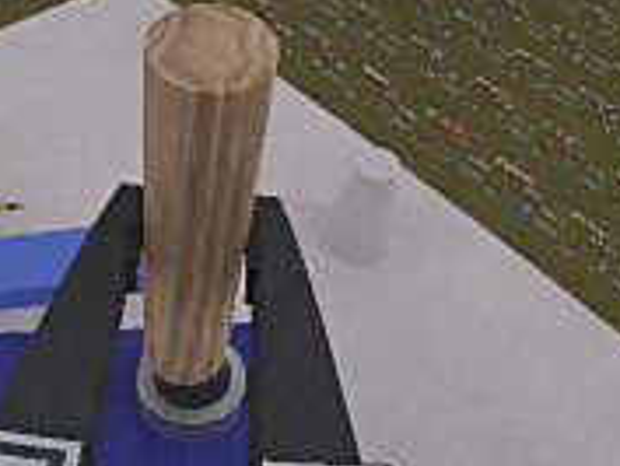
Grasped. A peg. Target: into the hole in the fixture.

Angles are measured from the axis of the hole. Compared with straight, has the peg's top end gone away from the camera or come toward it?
Toward
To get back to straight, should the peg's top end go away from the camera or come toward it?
Away
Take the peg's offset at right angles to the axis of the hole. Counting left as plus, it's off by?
2.1 mm
